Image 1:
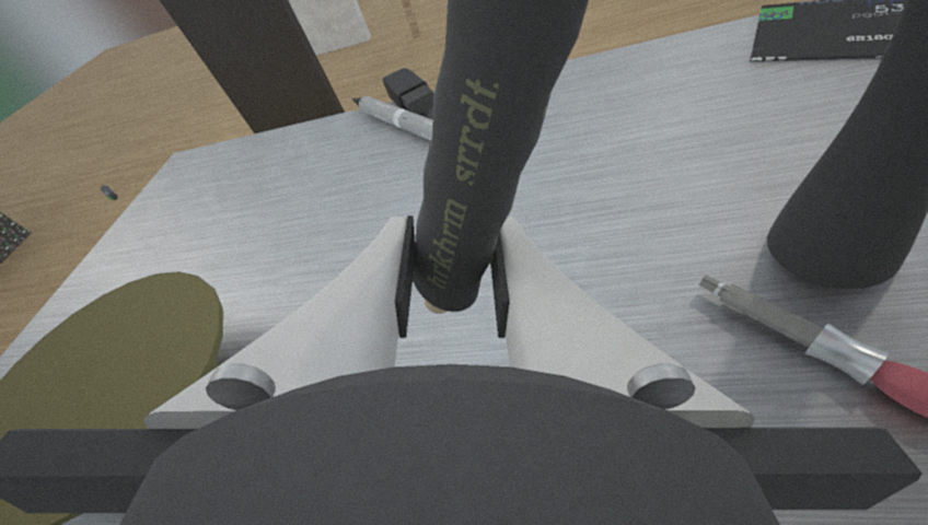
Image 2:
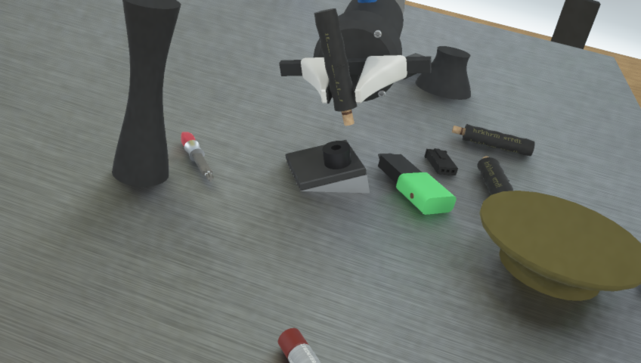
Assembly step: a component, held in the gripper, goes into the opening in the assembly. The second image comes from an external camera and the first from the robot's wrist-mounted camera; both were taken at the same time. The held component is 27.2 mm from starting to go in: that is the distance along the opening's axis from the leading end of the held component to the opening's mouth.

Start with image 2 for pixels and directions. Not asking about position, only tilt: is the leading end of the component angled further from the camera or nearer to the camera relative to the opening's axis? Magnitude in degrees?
Nearer, 14.1°

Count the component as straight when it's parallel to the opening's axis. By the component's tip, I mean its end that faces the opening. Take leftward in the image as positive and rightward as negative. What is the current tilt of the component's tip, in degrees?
-6.1°

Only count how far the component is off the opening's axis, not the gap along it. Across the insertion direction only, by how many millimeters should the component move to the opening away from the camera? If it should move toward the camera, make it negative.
+21 mm

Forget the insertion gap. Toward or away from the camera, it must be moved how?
Away from the camera
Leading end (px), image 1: (438, 302)
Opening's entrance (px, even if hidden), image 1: (499, 436)
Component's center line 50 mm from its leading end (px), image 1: (486, 112)
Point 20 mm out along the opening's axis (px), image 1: (506, 389)
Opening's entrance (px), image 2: (336, 147)
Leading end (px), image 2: (349, 124)
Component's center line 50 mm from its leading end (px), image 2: (332, 44)
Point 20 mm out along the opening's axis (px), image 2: (333, 120)
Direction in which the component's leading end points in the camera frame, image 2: [0.22, 0.93, 0.30]
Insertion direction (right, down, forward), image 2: [0.11, 0.84, 0.53]
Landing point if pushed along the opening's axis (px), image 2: (353, 161)
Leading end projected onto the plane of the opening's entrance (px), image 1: (440, 372)
